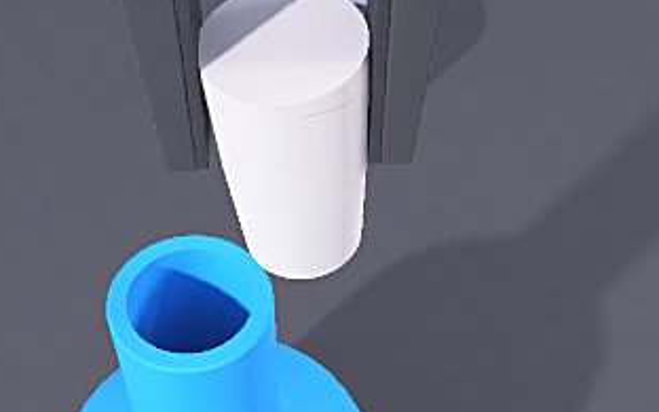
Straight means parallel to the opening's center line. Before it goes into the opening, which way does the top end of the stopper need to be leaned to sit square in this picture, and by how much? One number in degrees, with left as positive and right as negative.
-3°
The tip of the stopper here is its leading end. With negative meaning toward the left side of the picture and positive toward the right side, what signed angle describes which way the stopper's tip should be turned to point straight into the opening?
-3°
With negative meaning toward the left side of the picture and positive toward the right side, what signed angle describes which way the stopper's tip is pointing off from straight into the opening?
+3°
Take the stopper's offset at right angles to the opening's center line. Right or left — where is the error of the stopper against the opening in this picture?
Right
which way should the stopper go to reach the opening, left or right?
left
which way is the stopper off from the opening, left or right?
right
